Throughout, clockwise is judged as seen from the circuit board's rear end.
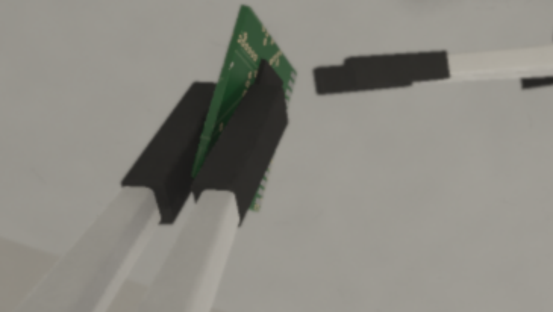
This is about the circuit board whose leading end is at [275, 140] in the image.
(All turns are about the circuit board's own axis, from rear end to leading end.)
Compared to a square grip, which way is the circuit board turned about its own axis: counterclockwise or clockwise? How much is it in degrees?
9.3 degrees clockwise
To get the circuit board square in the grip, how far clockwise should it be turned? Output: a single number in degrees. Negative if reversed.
-9.3
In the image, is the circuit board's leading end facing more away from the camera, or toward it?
Away
